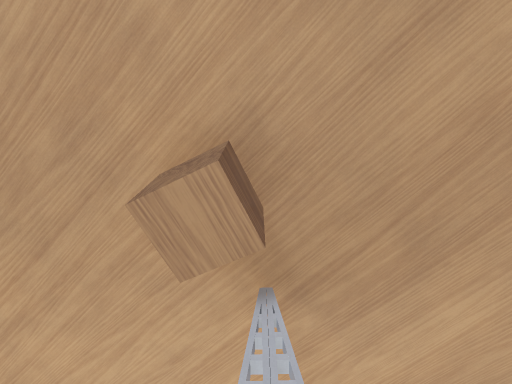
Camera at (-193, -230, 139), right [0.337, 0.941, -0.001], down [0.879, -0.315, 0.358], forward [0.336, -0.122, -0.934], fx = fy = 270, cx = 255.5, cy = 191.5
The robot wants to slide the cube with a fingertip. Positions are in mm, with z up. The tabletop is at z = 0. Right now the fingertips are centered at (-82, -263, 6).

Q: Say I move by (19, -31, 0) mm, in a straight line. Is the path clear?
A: Yes

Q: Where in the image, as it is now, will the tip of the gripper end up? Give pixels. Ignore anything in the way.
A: (231, 325)

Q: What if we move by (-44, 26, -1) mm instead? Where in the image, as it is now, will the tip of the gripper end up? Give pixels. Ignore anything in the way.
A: (285, 217)
